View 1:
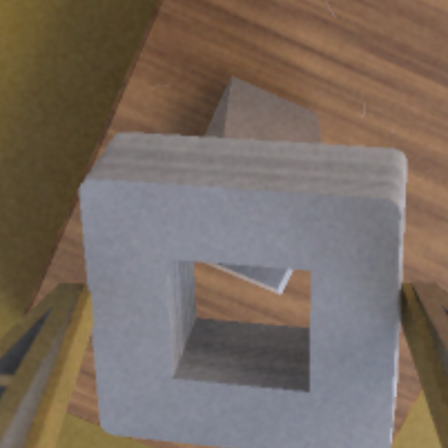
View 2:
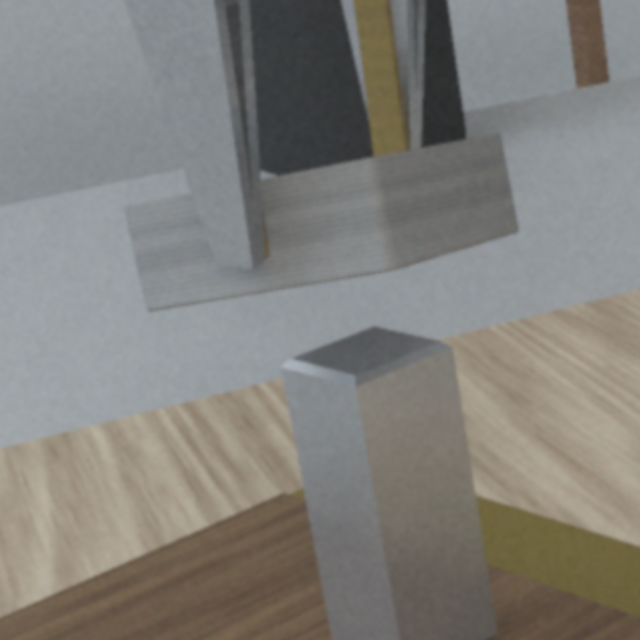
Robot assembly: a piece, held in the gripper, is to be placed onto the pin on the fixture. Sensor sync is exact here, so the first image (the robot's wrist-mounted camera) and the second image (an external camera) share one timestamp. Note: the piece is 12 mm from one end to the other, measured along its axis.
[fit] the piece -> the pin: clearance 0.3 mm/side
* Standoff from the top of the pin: 10 mm
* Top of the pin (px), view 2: (365,349)
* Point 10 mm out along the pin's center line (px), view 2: (351,267)
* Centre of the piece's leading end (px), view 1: (258,268)

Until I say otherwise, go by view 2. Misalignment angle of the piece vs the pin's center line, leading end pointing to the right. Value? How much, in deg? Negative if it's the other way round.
+2

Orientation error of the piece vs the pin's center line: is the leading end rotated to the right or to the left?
Right
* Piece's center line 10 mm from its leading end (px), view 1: (242,316)

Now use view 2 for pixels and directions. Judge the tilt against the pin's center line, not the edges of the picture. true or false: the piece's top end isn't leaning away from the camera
false

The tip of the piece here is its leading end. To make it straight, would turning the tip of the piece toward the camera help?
No
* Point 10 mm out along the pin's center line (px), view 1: (250,259)
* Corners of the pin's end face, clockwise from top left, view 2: (289,358), (374,326), (441,341), (355,375)

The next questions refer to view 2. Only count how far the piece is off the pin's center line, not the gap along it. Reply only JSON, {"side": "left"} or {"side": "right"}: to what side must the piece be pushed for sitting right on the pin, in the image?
{"side": "right"}
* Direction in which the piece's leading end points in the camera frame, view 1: [0.19, -0.41, 0.89]
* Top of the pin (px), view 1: (251,226)
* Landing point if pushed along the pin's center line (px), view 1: (258,235)

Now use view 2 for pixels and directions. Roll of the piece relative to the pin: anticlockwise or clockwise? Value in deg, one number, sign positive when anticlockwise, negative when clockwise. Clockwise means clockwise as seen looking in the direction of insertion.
+24

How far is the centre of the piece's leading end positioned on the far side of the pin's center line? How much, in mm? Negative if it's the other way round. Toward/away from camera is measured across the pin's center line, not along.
0
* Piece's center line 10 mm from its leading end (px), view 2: (321,184)
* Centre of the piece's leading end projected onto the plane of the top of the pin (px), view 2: (353,352)
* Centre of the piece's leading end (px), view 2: (339,270)
